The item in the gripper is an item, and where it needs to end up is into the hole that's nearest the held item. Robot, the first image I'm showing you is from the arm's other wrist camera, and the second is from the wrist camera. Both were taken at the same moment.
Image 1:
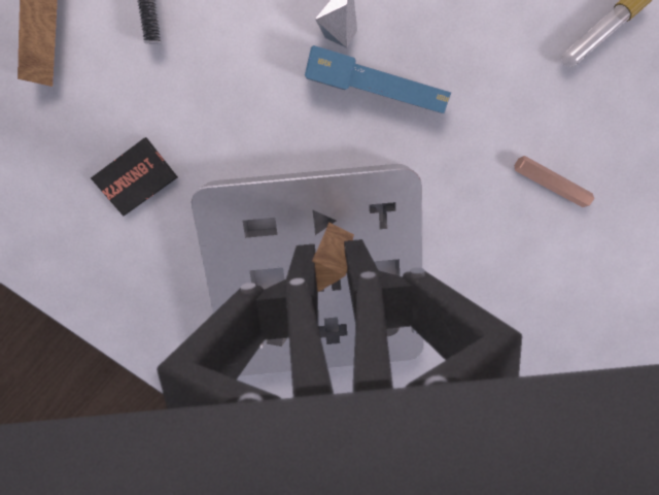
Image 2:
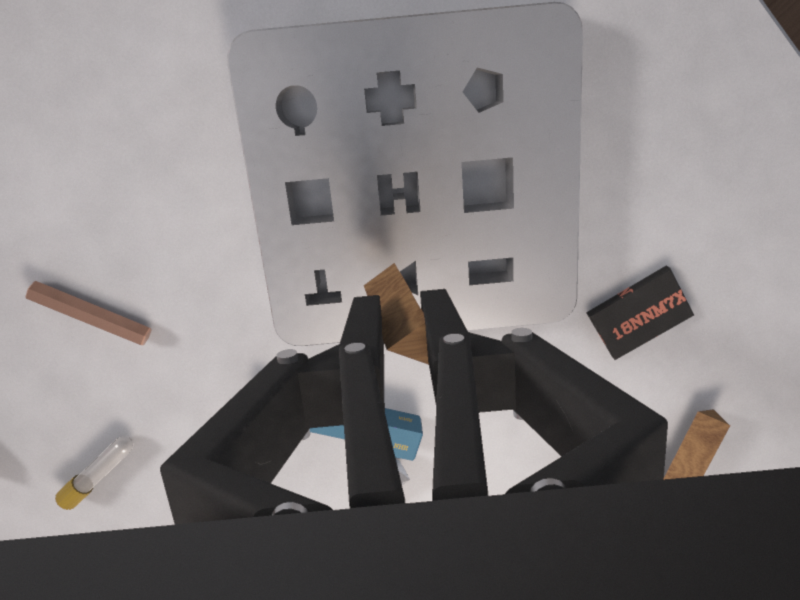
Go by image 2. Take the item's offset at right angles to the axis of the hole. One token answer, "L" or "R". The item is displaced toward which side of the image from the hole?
L
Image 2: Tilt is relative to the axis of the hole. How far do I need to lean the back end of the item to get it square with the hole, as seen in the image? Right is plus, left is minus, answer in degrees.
-8°
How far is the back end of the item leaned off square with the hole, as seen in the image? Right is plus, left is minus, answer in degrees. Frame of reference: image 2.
8°
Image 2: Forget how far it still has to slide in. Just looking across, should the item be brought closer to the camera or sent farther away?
farther away
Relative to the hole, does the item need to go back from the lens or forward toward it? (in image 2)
Back from the lens, 3.7 mm.
